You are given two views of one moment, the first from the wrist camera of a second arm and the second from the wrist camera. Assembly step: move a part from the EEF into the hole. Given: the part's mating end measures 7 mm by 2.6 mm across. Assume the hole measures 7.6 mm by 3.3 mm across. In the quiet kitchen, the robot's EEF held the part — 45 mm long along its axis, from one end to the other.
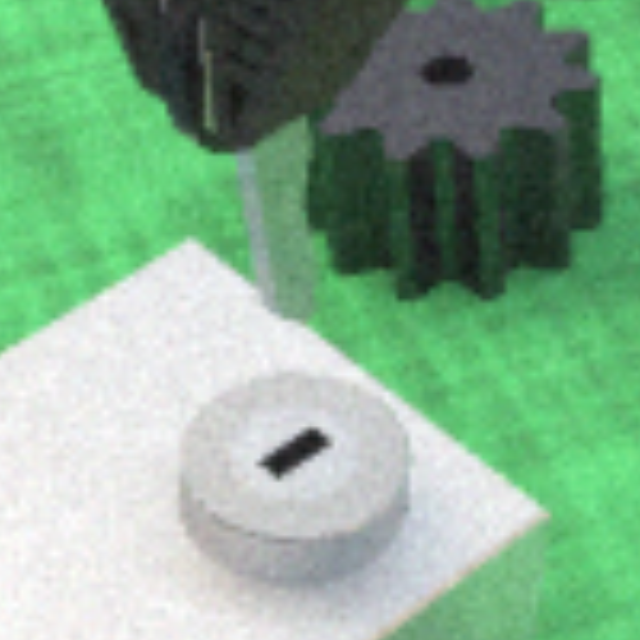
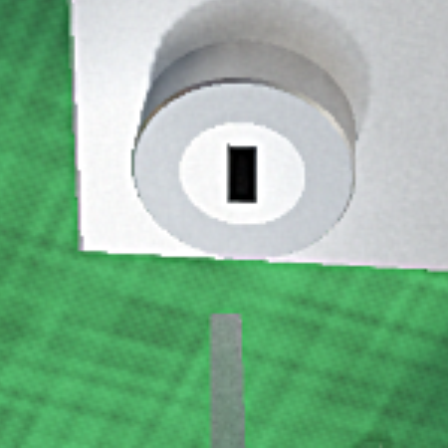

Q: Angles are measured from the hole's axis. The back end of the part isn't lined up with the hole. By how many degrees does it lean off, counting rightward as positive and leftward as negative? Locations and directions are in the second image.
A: +5°
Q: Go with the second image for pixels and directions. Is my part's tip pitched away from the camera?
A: Yes.
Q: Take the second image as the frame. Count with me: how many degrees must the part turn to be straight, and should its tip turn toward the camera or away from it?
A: 6 degrees, toward the camera.
